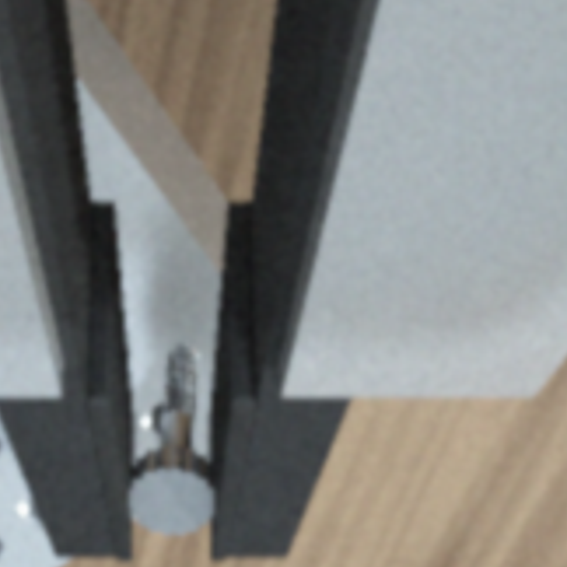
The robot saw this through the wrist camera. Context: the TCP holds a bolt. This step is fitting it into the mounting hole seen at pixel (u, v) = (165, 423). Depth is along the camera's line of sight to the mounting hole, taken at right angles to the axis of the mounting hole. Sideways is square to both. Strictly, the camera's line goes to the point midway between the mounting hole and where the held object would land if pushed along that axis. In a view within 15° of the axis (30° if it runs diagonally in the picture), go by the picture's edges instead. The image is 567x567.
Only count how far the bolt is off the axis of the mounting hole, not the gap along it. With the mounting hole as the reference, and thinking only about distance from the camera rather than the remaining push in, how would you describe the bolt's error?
Closer to the camera than the target
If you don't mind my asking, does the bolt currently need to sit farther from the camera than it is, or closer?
farther
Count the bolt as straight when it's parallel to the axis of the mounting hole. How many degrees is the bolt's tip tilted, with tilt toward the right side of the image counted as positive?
-12°
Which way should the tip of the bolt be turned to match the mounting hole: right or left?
Right
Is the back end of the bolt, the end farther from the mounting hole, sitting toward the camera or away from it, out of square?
Away from it
